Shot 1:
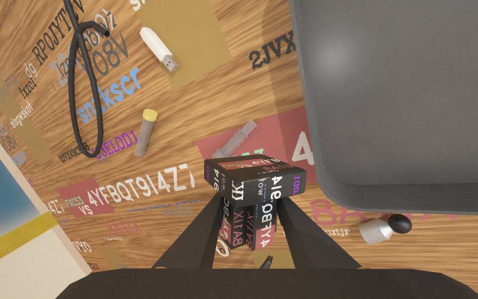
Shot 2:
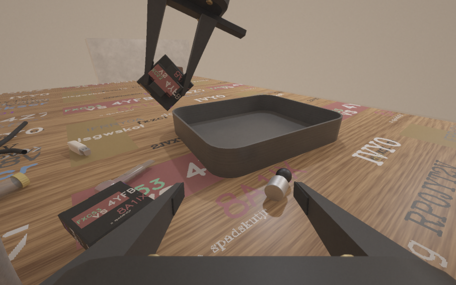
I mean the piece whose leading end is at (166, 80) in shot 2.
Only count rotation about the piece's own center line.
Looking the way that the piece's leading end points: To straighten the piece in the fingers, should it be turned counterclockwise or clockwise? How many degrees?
29.9° clockwise
